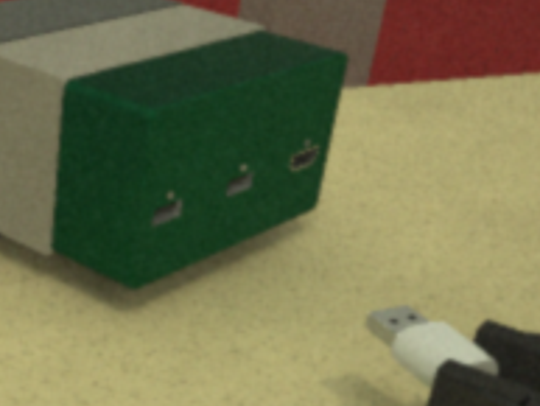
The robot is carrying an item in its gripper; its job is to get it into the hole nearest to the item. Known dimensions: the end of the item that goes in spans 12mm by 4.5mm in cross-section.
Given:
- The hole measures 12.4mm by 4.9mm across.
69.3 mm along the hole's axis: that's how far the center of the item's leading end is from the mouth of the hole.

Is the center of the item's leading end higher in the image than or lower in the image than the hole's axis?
Lower
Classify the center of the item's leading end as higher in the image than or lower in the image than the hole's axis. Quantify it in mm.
Lower, 2.7 mm
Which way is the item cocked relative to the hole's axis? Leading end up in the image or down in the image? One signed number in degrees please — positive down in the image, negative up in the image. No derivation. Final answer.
-11
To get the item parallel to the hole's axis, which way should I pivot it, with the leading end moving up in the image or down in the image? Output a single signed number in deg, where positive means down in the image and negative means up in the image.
11
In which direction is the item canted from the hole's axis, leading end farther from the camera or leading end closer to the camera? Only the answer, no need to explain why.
Farther
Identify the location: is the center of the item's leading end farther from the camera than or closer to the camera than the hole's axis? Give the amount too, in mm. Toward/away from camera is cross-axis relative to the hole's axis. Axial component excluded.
Farther, 1.3 mm
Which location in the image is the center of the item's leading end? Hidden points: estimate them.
(385, 315)
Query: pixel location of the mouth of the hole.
(167, 212)
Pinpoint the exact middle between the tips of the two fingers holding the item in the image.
(453, 374)
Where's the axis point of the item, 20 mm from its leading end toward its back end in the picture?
(441, 358)
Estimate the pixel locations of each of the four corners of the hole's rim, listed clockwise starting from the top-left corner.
(154, 210), (182, 199), (180, 215), (152, 226)
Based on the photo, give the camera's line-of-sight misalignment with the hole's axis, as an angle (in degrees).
57 degrees
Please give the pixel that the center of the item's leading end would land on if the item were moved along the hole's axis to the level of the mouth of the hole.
(165, 222)
